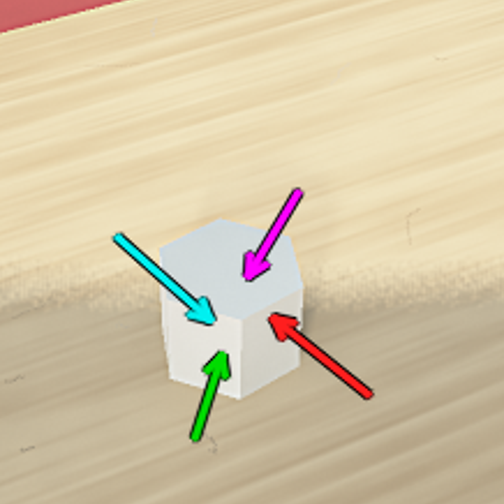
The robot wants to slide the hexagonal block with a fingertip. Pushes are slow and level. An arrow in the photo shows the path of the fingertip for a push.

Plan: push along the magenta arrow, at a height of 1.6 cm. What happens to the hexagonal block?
It slides along with almost no turn.
